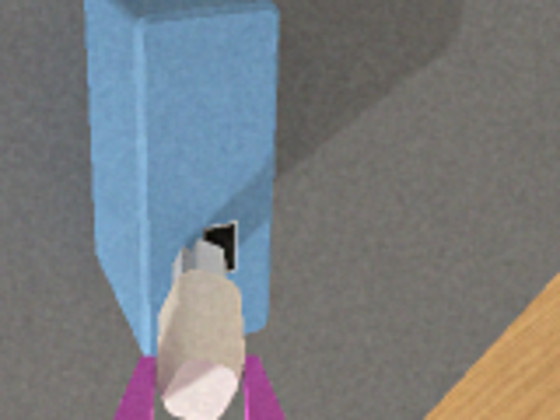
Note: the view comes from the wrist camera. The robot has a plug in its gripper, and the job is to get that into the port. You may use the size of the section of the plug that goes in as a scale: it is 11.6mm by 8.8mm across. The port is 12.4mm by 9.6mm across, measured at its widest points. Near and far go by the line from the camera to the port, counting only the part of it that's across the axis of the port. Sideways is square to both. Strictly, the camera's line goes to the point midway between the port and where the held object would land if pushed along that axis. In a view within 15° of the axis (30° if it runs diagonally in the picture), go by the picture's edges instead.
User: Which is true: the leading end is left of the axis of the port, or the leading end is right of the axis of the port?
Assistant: Left
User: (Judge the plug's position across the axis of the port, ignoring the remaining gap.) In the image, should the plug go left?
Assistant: No
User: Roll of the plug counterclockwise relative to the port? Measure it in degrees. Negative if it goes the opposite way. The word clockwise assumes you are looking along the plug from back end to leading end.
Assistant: -24
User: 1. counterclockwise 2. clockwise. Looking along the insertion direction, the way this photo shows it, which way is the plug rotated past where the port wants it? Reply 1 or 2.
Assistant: 2
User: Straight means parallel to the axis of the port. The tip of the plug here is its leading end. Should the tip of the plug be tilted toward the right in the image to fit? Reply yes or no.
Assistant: no
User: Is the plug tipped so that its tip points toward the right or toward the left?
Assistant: Its tip points toward the right.
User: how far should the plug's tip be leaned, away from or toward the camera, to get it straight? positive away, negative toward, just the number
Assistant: -12°
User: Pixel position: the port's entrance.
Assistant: [220, 249]
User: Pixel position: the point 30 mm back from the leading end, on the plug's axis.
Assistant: [200, 354]
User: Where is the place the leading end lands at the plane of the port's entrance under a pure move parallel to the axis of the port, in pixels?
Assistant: [196, 258]
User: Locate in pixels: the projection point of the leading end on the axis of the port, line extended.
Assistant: [224, 255]
